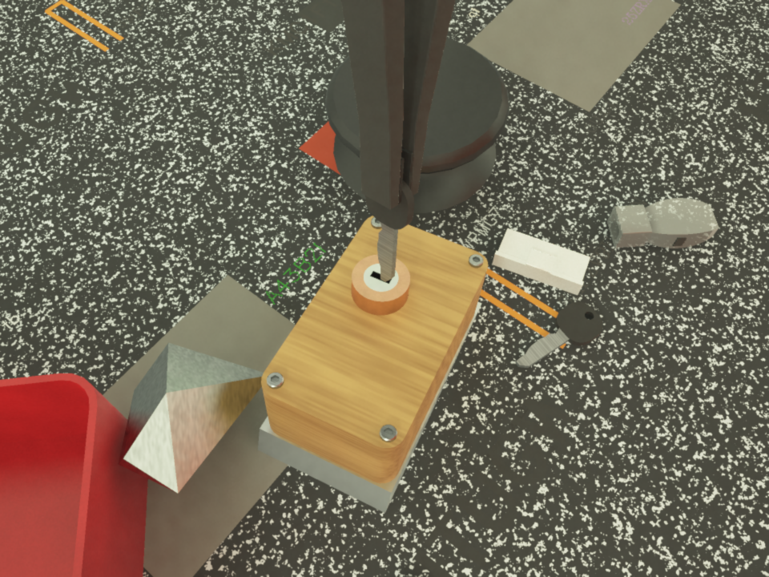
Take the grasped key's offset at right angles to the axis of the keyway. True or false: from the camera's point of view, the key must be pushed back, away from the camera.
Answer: True

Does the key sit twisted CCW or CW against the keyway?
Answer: It sits twisted 17° CW.

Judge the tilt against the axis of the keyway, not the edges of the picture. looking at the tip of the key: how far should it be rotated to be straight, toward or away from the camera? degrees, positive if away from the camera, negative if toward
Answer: +11°

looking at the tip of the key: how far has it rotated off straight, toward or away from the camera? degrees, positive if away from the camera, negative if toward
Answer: -11°

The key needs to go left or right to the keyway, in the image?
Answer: Left

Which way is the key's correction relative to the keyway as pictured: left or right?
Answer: Left
